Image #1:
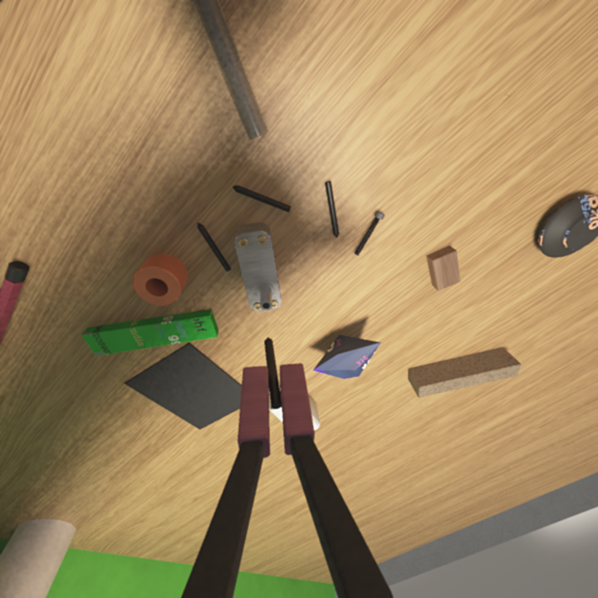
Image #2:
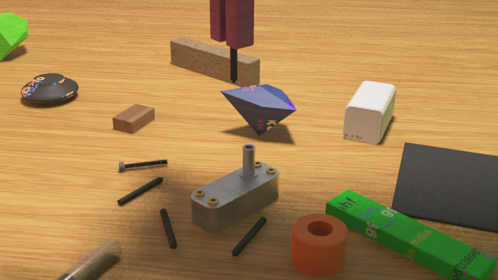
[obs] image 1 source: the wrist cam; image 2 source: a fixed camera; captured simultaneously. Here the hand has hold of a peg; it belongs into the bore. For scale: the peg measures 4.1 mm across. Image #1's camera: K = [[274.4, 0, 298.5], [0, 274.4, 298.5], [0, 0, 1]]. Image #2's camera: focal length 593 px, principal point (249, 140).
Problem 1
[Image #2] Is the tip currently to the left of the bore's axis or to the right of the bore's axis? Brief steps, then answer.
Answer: Tip at (233, 83), bore at (248, 147)
Gap along the axis ≈ 41.9 mm
Pushed straight in, it lands at (234, 151)
Its miss has a component of 14.7 px to the left
Scale that way ≈ 1.74 px/mm
Offset = 14.7 / 1.74 = 8.4 mm
=> left

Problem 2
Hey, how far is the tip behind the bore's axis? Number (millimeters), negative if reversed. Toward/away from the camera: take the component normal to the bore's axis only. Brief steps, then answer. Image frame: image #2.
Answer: Image #2: tip at (233, 83), bore at (248, 147)
Image #1: tip at (268, 337), bore at (266, 305)
Let g be the gap along the axis, d the offset away from image #2's camera, and s the offset to the right in image #2
s ≈ -8.5 mm
In image #2 it looks 34.2 mm out along the axis: 0.88 g + 0.47 d + 0.01 s = 34.2
In image #1 it looks 0.5 mm across the axis (right is positive): 0.81 d - 0.59 s = 0.5
Solving: g = 41.9 mm, d = -5.6 mm
=> -5.6

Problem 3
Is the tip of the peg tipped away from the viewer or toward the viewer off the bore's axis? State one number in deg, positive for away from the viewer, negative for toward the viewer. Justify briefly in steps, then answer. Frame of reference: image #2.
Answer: If it were straight, the peg would be seen about 68° from end-on
It's seen about 72° from end-on
Its tail end leans 72 - 68 = 4° away from the viewer, so its tip points toward the viewer
=> -4
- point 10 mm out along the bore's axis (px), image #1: (266, 315)
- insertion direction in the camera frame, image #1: [-0.11, -0.54, 0.84]
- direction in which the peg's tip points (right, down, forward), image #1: [-0.18, -0.57, 0.80]
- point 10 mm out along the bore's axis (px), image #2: (249, 131)
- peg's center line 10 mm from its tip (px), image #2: (233, 65)
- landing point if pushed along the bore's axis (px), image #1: (266, 291)
